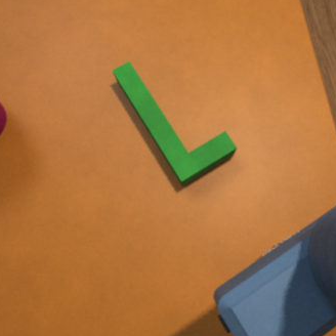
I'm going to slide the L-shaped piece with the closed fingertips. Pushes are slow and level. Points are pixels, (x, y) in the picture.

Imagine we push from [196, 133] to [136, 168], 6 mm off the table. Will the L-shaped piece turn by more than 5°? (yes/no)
yes
